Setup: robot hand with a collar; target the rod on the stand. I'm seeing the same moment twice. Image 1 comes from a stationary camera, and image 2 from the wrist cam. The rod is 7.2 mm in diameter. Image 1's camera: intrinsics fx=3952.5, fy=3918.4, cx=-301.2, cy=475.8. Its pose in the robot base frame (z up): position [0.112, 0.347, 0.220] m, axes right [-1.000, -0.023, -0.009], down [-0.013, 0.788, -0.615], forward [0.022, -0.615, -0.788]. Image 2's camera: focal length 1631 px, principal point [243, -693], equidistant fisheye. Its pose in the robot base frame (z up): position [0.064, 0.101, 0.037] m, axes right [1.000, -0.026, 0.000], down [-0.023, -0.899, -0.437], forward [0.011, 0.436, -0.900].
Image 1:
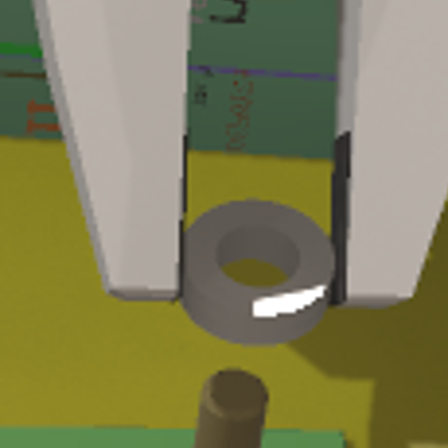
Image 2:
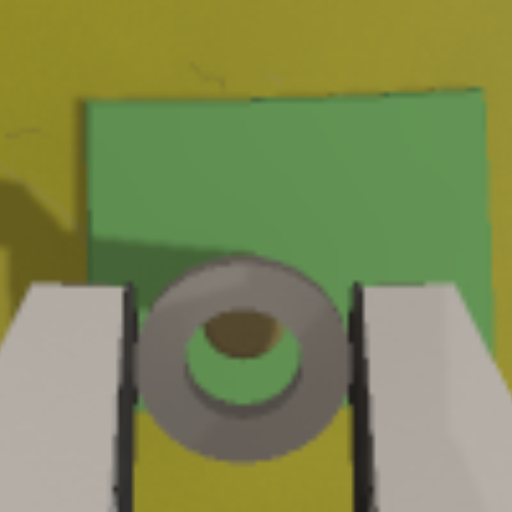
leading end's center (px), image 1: [252, 290]
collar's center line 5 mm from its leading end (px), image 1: [257, 259]
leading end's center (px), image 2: [243, 351]

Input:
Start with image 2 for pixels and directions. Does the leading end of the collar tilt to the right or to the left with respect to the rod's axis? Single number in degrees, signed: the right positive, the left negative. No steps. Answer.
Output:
0
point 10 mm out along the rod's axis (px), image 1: [244, 330]
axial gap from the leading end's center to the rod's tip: 17.4 mm

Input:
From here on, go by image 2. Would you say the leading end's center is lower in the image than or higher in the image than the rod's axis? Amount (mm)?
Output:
higher, 0.6 mm
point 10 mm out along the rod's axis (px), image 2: [243, 342]
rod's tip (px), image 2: [243, 322]
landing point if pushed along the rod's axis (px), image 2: [243, 316]
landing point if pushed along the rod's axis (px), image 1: [236, 394]
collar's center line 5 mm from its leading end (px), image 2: [243, 363]
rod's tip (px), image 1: [235, 390]
